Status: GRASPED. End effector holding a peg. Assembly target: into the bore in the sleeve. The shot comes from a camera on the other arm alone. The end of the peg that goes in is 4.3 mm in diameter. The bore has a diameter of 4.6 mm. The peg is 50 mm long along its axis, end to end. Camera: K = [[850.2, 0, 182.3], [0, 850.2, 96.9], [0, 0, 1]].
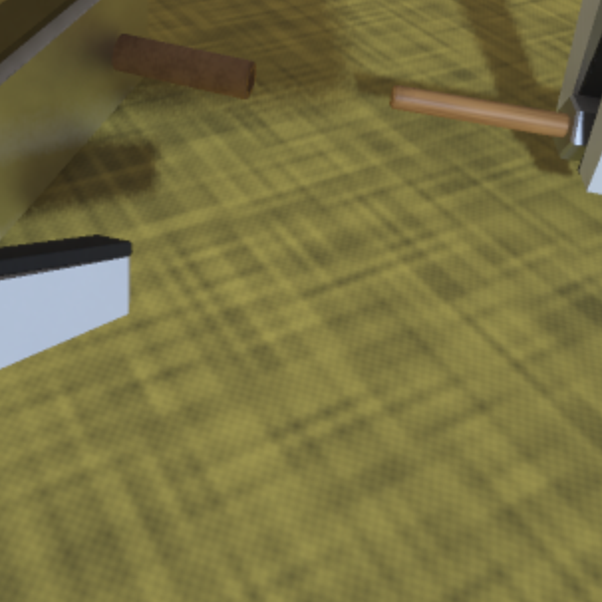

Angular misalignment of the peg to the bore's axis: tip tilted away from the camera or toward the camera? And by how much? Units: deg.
toward, 11°

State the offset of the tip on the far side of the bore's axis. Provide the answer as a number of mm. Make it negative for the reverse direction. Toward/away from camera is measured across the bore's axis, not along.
-2

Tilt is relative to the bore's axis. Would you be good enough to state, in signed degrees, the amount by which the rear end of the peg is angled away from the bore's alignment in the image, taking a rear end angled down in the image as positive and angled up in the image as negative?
-3°

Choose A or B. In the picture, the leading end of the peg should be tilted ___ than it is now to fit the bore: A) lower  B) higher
B

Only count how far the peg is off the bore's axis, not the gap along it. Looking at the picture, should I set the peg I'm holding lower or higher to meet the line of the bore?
lower

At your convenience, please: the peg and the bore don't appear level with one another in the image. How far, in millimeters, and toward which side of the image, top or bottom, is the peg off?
Toward the top, 3 mm
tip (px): [392, 96]
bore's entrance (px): [251, 80]
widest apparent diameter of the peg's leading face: 24 px
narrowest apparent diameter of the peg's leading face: 4 px
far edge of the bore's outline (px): [253, 81]
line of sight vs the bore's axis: 78°
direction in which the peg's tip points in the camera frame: [-0.98, -0.17, 0.09]
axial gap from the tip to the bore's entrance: 26 mm
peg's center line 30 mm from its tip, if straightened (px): [571, 135]
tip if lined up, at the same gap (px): [389, 111]
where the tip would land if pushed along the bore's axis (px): [252, 66]
